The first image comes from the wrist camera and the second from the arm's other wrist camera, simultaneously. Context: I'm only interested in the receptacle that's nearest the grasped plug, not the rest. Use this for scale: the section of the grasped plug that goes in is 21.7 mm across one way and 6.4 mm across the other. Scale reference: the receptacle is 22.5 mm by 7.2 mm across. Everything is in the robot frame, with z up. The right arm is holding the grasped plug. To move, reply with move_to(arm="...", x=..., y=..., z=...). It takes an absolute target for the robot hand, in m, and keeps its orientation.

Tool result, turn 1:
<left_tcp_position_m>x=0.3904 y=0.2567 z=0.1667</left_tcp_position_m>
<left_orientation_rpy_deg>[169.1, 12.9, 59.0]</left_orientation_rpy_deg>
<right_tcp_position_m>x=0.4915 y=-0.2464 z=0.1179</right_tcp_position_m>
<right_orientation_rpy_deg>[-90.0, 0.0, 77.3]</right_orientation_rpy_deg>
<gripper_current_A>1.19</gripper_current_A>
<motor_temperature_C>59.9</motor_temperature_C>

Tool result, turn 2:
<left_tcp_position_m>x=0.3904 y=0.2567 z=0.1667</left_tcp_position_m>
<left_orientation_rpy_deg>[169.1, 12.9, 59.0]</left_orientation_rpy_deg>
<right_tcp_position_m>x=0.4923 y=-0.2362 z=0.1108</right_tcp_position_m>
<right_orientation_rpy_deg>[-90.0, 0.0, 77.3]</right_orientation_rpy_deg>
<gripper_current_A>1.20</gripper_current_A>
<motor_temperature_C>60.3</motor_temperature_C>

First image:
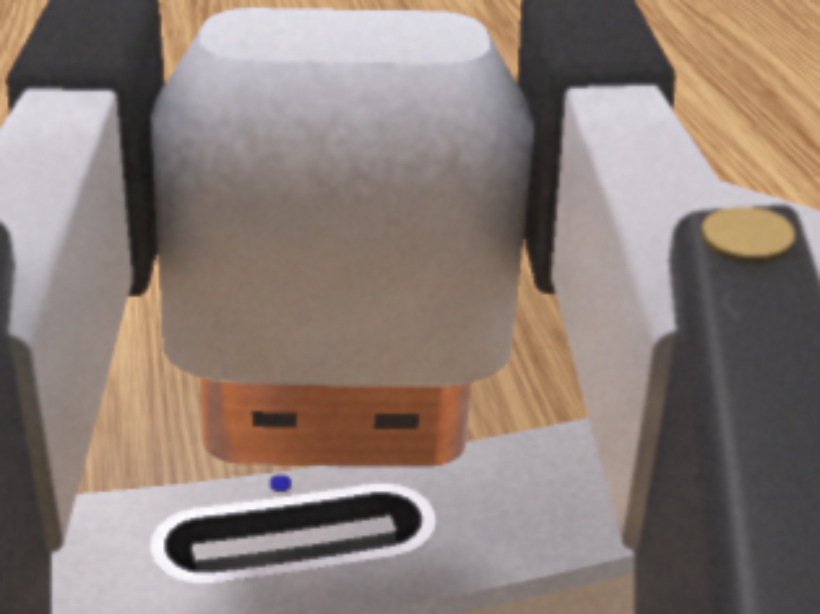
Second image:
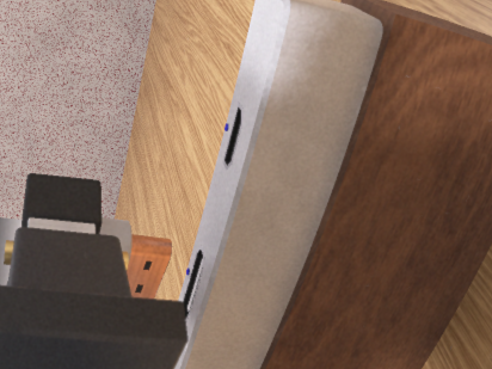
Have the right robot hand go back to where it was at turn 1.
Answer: move_to(arm="right", x=0.4915, y=-0.2464, z=0.1179)

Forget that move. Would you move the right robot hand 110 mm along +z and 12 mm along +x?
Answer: move_to(arm="right", x=0.5043, y=-0.2362, z=0.2208)

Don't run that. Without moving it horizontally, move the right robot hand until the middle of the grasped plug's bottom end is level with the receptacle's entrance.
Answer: move_to(arm="right", x=0.4923, y=-0.2362, z=0.1014)
